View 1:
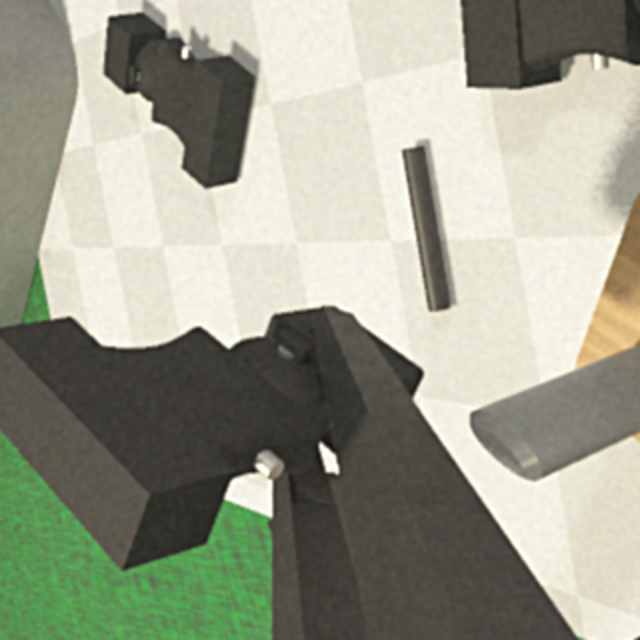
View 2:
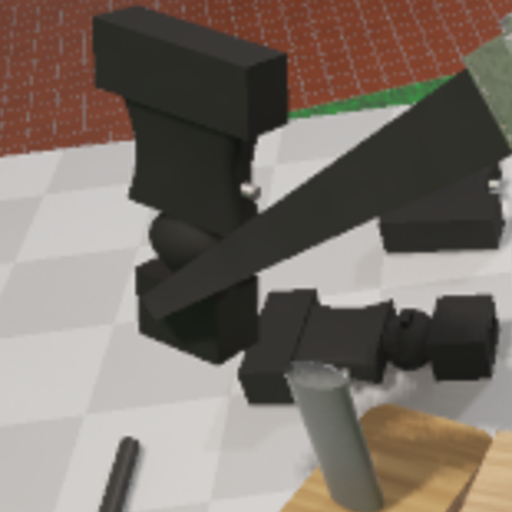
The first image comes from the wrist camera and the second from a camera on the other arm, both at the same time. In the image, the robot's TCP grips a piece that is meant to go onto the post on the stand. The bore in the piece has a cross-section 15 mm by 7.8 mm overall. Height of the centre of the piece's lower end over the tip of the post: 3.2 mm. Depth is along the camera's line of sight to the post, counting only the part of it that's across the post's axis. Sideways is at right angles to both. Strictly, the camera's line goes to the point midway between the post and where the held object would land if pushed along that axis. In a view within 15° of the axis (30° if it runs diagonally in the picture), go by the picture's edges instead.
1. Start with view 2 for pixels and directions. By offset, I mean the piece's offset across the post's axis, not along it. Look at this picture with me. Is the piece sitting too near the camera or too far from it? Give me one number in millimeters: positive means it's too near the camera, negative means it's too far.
-17 mm
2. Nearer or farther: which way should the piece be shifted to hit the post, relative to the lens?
Nearer
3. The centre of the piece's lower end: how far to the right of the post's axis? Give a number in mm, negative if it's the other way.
-18
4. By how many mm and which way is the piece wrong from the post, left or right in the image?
18 mm left
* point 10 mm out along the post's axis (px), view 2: (299, 328)
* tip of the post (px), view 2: (313, 368)
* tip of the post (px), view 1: (495, 448)
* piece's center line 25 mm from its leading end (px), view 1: (256, 393)
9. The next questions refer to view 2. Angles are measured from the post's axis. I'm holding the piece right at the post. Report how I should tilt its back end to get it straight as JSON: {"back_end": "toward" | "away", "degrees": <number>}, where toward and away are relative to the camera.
{"back_end": "toward", "degrees": 3.4}
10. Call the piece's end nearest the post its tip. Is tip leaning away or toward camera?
toward
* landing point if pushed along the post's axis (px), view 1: (378, 363)
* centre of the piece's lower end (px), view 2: (199, 337)
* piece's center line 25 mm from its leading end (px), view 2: (195, 222)
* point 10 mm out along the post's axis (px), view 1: (444, 471)
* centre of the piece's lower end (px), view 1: (363, 369)
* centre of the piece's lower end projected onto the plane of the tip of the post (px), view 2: (204, 349)
